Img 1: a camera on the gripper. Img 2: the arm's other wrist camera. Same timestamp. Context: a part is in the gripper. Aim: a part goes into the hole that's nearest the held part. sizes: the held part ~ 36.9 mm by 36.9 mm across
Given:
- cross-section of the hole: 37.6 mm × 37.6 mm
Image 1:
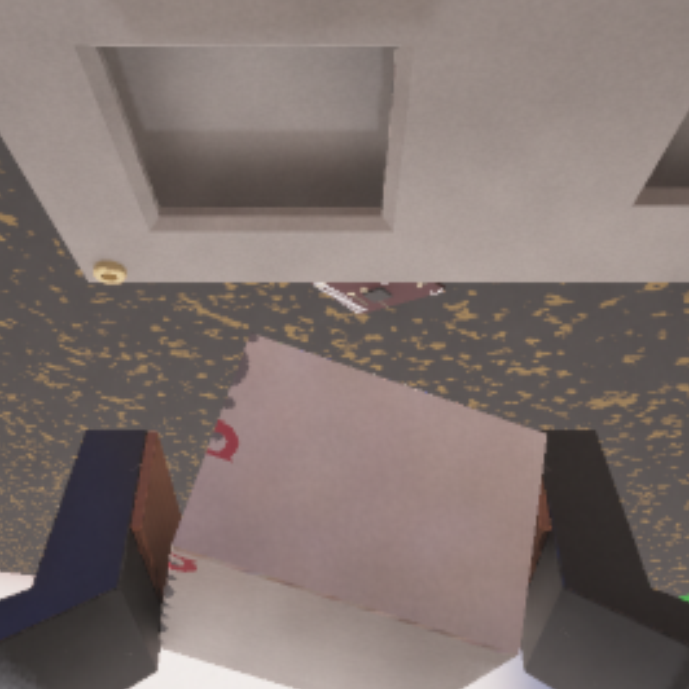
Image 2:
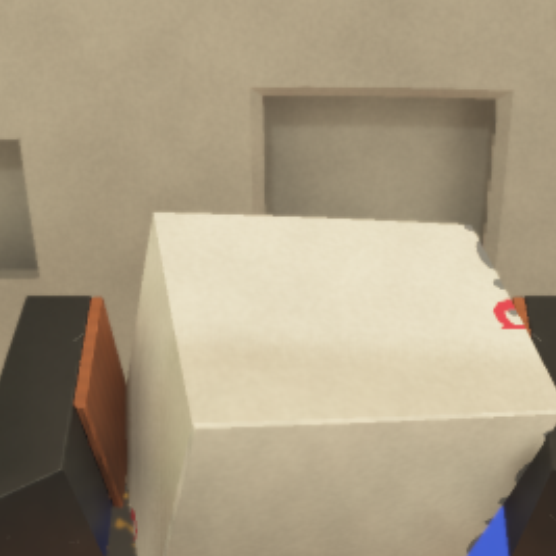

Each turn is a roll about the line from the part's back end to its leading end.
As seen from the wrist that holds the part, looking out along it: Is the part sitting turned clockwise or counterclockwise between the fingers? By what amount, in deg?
Clockwise, 14°
